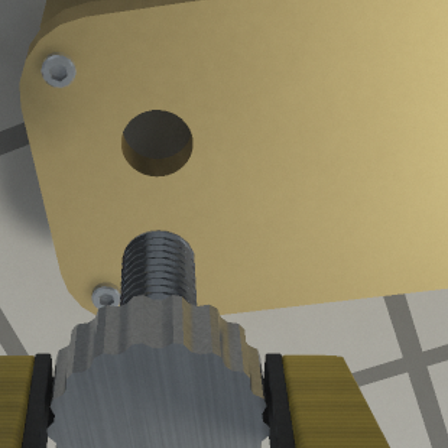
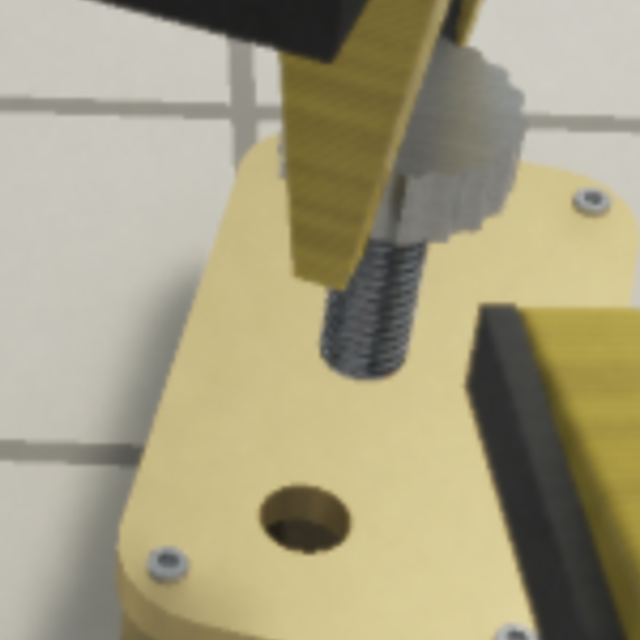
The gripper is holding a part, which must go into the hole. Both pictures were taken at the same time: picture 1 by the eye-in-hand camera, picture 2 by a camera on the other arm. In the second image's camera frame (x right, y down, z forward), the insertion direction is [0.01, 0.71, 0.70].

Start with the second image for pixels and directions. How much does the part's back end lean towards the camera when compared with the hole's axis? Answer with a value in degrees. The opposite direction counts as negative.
0

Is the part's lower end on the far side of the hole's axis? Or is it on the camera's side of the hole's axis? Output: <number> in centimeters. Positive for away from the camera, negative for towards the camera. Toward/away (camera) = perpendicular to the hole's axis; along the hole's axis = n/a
-0.03

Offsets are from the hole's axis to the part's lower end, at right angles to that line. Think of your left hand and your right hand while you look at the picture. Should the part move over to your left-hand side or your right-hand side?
It should move over to the left-hand side.

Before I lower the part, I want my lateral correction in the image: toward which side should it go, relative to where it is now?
The left.

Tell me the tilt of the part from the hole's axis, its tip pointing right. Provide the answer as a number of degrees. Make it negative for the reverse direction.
0

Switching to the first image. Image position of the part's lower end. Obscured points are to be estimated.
[158, 260]

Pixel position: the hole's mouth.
[157, 144]

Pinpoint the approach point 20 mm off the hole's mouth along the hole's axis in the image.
[156, 226]

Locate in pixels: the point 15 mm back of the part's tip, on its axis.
[158, 343]

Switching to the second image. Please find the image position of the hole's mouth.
[305, 518]

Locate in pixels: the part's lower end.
[362, 353]

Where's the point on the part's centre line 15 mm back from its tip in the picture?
[385, 224]

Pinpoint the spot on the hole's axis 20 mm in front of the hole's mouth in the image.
[329, 367]

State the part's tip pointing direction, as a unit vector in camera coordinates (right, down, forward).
[0.01, 0.71, 0.70]

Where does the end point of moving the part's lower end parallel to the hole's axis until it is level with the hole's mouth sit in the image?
[332, 526]

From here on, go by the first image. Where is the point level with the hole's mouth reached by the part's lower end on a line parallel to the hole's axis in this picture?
[158, 163]
